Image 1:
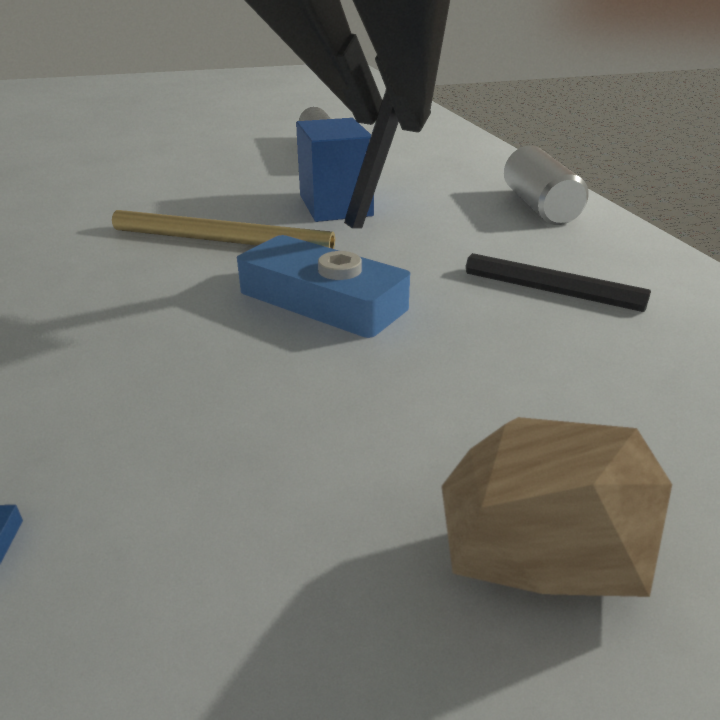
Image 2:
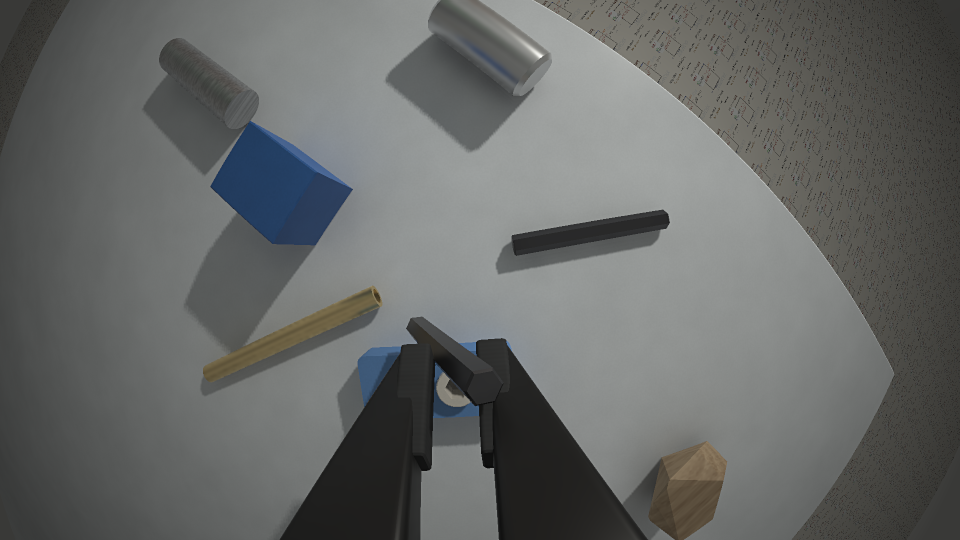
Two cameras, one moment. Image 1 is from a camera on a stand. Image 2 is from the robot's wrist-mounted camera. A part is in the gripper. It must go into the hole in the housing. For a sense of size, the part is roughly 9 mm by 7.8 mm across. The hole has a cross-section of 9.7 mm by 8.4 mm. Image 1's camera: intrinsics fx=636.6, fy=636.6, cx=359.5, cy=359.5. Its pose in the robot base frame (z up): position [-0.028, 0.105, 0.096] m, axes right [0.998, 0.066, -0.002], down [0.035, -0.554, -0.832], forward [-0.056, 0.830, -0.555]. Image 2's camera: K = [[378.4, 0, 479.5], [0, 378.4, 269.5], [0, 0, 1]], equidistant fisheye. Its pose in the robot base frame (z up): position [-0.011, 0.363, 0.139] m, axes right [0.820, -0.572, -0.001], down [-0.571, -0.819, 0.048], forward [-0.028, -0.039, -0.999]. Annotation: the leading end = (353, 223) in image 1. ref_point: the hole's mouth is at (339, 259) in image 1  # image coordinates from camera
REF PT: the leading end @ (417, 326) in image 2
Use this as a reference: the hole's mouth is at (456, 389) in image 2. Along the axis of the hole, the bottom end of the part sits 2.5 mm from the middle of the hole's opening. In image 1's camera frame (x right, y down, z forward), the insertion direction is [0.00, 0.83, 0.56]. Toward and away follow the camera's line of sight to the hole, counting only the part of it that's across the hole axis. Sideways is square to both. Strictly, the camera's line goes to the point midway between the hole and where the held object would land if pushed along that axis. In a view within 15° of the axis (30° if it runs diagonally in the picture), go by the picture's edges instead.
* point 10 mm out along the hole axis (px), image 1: (339, 234)
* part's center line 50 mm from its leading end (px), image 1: (391, 109)
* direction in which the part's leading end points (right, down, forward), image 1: [-0.28, 0.67, 0.69]
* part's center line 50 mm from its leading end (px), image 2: (453, 360)
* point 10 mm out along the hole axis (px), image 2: (454, 398)
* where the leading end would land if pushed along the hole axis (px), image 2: (418, 325)
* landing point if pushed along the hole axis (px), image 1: (353, 229)
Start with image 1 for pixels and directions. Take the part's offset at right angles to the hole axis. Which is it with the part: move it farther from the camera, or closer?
Move it closer to the camera, 29.4 mm.
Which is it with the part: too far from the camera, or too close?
Too far from the camera, 29.4 mm.
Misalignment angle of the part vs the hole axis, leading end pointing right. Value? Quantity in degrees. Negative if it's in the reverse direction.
-16
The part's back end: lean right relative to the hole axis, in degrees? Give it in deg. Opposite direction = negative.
16
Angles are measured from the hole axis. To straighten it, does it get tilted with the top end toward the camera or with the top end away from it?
Top away
